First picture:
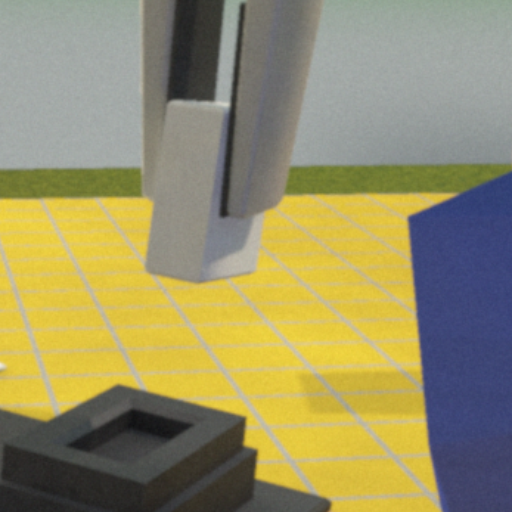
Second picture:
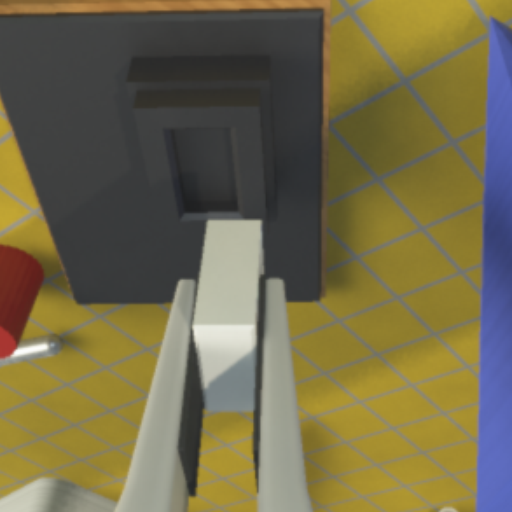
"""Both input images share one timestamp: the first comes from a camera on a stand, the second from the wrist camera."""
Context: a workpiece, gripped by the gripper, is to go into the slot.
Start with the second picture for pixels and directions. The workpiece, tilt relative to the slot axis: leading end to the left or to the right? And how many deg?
1 degree right
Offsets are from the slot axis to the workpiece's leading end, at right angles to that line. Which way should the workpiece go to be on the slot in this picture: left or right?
left
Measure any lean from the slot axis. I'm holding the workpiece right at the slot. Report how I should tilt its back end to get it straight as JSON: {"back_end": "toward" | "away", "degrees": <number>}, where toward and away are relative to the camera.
{"back_end": "away", "degrees": 7}
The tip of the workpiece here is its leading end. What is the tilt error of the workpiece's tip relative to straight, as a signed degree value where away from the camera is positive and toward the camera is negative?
+7°
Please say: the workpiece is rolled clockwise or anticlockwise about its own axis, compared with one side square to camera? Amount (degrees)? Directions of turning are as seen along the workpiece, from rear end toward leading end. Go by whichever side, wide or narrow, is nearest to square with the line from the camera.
7 degrees anticlockwise
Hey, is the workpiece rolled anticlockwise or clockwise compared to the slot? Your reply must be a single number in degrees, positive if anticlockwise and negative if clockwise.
0
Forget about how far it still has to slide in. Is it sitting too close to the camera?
Yes
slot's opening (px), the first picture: (130, 429)
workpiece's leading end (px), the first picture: (201, 274)
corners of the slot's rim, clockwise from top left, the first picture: (59, 441), (132, 401), (197, 418), (128, 460)
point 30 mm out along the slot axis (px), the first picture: (145, 257)
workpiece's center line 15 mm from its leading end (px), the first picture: (214, 183)
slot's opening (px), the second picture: (205, 176)
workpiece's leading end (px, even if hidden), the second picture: (238, 262)
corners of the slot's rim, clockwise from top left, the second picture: (169, 133), (229, 132), (238, 216), (184, 216)
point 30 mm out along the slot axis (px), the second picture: (194, 279)
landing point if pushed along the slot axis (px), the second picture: (244, 165)
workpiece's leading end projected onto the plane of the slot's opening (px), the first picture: (185, 436)
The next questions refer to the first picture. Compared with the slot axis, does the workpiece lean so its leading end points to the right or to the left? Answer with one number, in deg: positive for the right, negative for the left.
-3
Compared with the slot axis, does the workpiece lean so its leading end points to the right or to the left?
left
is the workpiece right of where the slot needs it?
yes
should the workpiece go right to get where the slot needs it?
no
